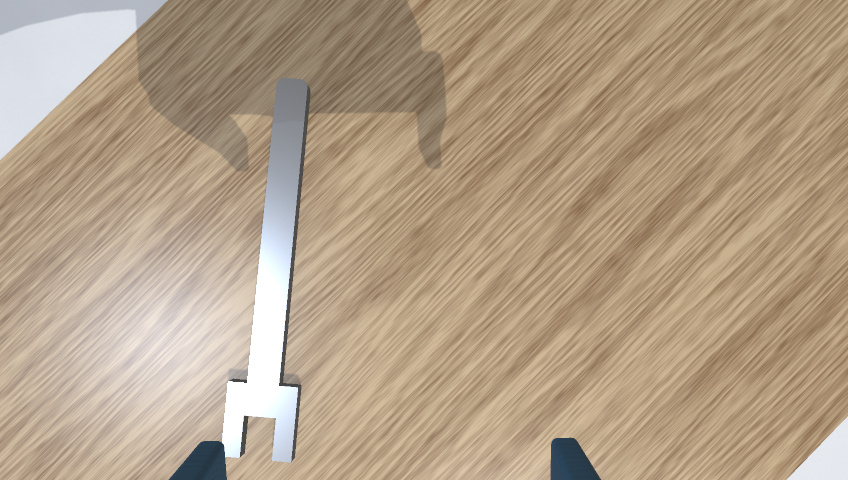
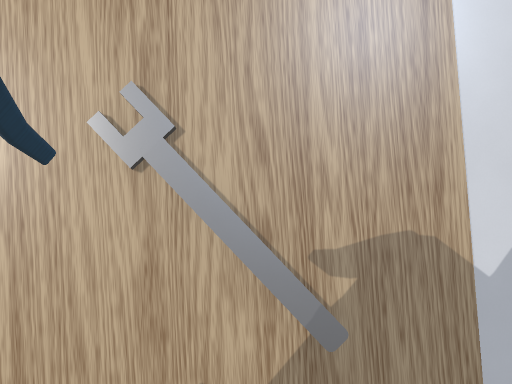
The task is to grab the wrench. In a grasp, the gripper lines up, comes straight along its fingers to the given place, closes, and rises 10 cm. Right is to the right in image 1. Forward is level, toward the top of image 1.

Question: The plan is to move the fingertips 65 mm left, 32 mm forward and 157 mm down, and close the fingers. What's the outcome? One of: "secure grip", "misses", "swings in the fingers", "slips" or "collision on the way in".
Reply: secure grip

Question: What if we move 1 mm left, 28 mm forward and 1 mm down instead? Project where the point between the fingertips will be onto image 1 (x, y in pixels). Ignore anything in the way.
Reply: [382, 341]

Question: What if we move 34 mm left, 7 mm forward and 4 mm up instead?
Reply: [230, 439]
